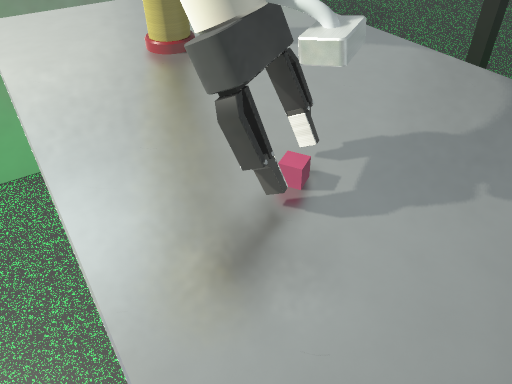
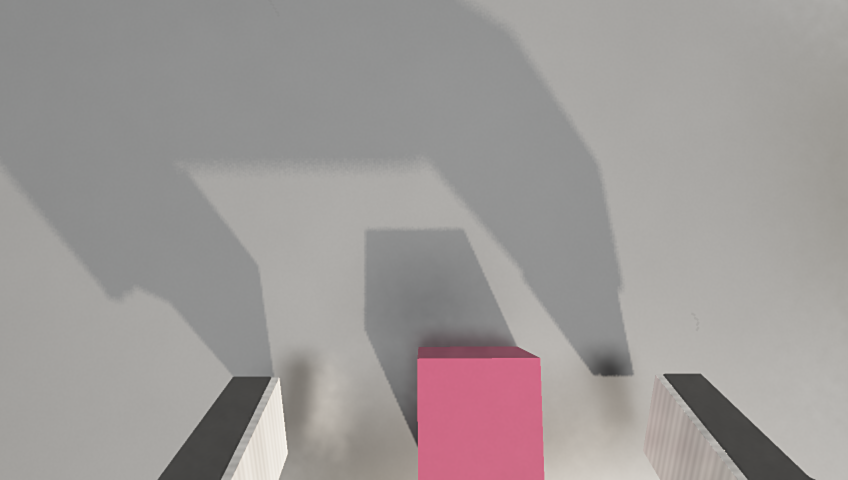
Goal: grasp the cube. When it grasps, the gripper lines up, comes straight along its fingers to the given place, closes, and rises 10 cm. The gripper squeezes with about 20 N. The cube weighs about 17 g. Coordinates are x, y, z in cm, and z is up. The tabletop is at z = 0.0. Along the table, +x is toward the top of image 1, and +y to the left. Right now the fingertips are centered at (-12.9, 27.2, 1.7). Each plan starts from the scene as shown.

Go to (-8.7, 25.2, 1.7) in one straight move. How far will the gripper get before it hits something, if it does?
About 2.8 cm

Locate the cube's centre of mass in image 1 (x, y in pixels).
(294, 170)

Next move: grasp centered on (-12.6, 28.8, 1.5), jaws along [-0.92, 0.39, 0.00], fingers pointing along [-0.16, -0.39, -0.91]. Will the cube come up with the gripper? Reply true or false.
true

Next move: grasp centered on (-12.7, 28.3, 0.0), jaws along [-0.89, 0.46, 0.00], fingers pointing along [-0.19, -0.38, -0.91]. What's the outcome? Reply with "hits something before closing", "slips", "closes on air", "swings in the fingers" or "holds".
hits something before closing

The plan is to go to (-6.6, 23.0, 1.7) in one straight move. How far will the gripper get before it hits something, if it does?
About 2.8 cm

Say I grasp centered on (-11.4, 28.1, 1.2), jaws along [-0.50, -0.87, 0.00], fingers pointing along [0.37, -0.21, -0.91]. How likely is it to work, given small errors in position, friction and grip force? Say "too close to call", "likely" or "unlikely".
likely

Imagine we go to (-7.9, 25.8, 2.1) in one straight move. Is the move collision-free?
No

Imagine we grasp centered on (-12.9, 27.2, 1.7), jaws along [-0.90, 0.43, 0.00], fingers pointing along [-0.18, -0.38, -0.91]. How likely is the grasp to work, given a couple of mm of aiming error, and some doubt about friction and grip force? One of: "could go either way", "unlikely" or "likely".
likely
